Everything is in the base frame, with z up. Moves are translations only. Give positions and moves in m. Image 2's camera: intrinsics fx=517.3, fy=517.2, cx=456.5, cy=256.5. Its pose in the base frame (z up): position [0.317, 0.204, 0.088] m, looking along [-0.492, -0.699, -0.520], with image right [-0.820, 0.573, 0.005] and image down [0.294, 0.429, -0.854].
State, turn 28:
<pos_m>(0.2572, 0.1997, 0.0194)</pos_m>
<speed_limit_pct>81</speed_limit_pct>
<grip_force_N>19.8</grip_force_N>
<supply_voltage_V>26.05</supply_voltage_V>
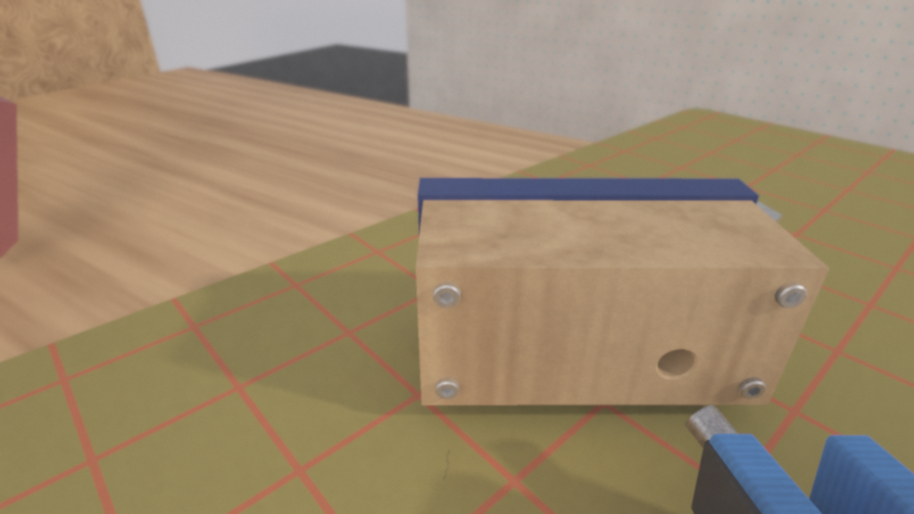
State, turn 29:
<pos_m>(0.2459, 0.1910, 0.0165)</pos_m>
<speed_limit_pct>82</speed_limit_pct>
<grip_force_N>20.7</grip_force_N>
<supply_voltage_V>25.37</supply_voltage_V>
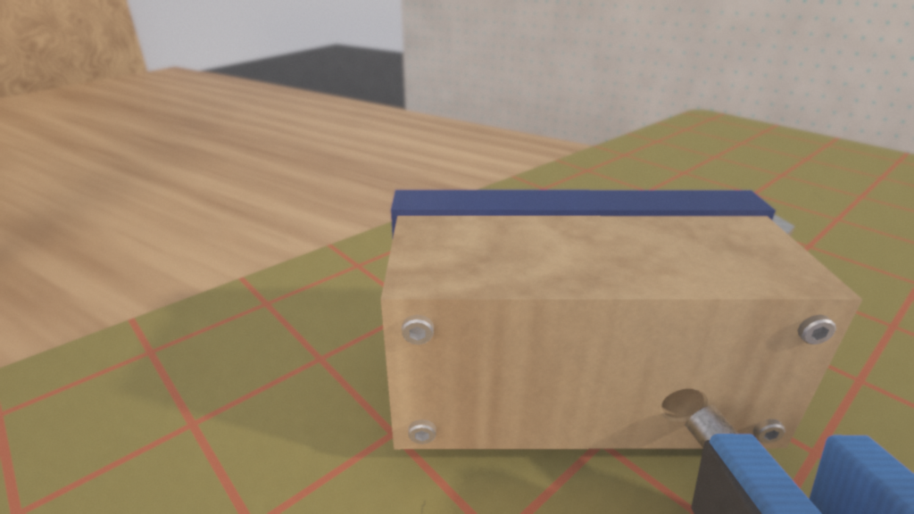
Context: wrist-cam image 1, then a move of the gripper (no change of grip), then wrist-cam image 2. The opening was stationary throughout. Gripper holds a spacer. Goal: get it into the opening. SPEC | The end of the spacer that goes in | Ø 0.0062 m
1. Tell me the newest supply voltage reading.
25.37 V

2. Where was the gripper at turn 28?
(0.2572, 0.1997, 0.0194)
